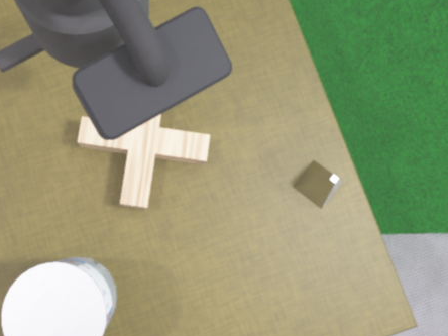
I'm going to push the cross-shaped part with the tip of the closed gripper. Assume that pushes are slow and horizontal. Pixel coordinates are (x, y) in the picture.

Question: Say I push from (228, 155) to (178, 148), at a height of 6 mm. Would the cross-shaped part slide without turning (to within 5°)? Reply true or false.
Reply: true

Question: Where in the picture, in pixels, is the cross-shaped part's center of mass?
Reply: (143, 141)

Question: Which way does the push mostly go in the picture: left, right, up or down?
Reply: left
